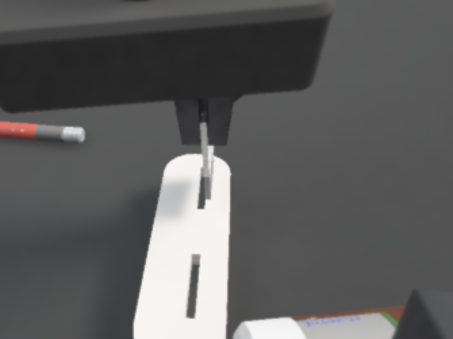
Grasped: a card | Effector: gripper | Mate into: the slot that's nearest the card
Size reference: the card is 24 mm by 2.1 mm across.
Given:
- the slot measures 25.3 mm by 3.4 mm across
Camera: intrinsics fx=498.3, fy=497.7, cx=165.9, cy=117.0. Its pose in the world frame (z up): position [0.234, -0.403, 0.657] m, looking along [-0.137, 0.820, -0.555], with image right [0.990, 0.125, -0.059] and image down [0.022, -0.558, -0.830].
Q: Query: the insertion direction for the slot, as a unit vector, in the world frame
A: [0.00, 0.00, -1.00]
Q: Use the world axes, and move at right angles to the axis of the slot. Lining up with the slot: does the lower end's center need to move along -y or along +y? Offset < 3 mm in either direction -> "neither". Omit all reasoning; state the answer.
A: +y
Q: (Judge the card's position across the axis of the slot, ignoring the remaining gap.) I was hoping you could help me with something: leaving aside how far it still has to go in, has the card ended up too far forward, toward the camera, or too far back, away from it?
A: forward
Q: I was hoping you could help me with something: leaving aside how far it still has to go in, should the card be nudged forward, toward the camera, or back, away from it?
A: back
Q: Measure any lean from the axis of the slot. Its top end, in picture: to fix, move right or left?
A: right
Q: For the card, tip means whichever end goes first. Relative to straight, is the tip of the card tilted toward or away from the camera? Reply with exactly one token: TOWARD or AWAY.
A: TOWARD
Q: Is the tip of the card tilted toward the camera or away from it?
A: toward
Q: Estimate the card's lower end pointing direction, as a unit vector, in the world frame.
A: [0.05, -0.09, -1.00]
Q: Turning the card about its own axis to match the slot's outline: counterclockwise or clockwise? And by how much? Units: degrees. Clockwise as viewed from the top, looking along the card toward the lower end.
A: 0 degrees
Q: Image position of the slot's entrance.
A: [202, 187]
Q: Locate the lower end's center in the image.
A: [210, 180]
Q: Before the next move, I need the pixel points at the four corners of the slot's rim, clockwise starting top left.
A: [200, 166], [208, 167], [204, 209], [195, 209]
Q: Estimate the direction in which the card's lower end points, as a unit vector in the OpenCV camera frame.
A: [0.09, 0.88, 0.47]
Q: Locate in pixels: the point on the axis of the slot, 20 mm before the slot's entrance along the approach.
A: [201, 147]
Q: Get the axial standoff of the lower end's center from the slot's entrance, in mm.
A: 8.5 mm
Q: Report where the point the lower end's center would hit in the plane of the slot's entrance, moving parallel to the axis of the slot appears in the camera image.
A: [210, 196]
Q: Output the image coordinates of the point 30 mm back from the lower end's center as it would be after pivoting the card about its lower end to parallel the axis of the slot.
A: [209, 115]
